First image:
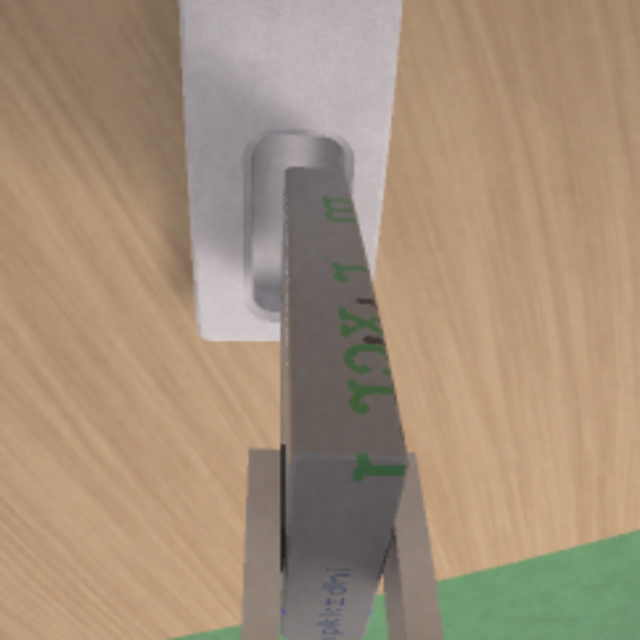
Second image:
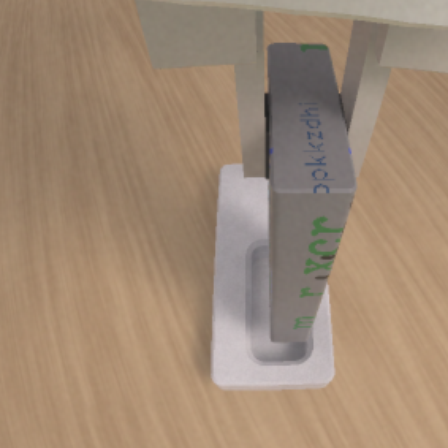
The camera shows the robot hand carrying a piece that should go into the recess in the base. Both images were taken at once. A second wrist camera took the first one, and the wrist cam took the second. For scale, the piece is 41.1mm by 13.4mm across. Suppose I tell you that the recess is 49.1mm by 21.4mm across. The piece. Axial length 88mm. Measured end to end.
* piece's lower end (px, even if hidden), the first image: (311, 249)
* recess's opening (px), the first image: (296, 233)
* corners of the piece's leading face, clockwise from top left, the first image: (286, 168), (344, 170), (332, 321), (282, 319)
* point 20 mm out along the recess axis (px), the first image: (298, 272)
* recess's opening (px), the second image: (278, 298)
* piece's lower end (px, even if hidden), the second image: (287, 288)
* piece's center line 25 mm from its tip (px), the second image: (290, 258)
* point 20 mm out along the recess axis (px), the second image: (279, 277)
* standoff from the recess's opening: 9.1 mm
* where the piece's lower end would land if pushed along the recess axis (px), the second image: (286, 297)
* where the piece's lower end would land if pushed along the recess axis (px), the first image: (309, 232)
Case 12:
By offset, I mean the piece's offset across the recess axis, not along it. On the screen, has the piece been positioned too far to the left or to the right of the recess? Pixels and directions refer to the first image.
It has been positioned too far to the right.
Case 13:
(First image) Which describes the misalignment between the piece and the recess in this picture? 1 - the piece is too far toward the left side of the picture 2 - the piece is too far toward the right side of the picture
2
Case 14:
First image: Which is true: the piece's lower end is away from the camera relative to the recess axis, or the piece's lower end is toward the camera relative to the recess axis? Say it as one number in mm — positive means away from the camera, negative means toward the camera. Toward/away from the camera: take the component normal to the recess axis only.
0.0
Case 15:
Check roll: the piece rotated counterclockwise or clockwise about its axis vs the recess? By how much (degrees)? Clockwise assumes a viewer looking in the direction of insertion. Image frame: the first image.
0 degrees
